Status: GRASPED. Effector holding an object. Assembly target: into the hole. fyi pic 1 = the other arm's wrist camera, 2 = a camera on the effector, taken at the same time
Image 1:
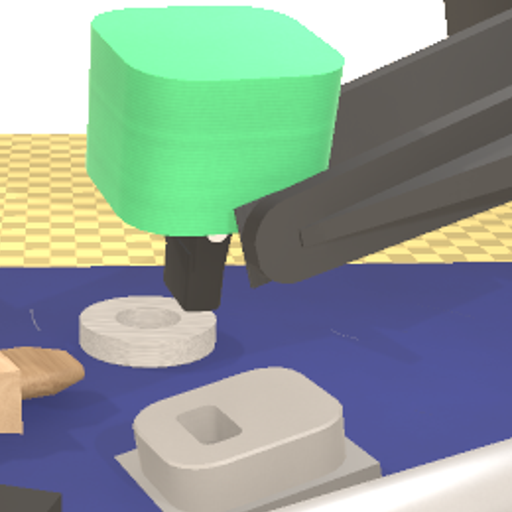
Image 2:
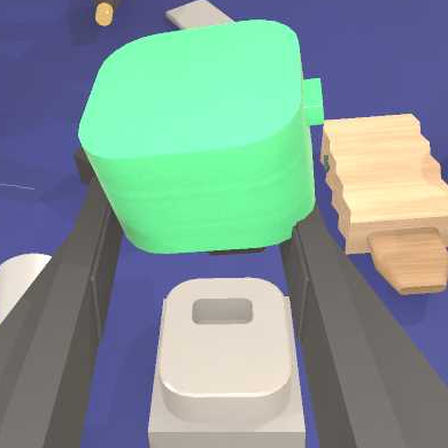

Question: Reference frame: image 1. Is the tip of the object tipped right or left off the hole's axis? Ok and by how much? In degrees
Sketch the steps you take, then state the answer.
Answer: Tip at (190, 294)
30 mm back along its center line: (206, 134)
If it were straight, that would be at (167, 132)
The difference has a component of 38.1 px right
At about 5.83 px/mm, that's 38.1 / 5.83 = 6.5 mm
Its tail end leans asin(6.5 / 30) = 13° that way, so its tip points left
=> 13° left
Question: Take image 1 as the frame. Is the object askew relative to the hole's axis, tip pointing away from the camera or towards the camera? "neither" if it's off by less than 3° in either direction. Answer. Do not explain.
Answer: Away
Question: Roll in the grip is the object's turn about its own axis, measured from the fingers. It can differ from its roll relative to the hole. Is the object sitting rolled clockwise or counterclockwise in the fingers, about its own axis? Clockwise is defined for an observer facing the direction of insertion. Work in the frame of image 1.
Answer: Clockwise
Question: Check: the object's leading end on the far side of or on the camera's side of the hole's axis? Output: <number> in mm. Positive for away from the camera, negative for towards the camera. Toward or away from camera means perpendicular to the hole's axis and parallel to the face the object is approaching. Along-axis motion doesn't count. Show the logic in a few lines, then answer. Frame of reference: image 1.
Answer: Image 1: tip at (190, 294), hole at (208, 424)
Image 2: tip at (236, 242), hole at (222, 311)
Let g be the gap along the axis, d the offset away from image 1's camera, and s the offset to the right in image 1
s ≈ 0.3 mm
In image 1 it looks 24.2 mm out along the axis: 0.89 g + 0.46 d = 24.2
In image 2 it looks 4.2 mm across the axis (right is positive): 0.92 d - 0.4 s = 4.2
Solving: g = 24.8 mm, d = 4.7 mm
=> +4.7
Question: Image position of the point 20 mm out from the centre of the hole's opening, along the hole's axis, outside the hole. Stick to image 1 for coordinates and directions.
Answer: (194, 329)
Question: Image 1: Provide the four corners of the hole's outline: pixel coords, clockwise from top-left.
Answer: (172, 416), (212, 402), (246, 432), (204, 447)
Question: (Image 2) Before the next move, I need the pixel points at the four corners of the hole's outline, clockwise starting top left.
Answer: (192, 298), (252, 297), (253, 323), (191, 324)
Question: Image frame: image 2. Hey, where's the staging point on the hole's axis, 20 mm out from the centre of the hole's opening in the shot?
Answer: (219, 252)
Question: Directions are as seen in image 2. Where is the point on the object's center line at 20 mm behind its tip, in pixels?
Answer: (219, 182)
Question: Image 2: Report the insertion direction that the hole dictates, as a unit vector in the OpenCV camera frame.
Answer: [0.06, 0.83, 0.56]
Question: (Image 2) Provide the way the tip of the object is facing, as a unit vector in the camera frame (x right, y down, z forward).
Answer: [0.22, 0.70, 0.68]
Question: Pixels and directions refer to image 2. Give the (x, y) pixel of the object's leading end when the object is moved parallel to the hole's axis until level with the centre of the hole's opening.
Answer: (239, 316)
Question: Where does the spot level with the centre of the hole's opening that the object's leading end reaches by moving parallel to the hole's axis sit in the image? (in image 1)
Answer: (208, 413)
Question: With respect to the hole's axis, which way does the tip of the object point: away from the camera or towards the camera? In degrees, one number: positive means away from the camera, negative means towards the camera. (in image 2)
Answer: +10
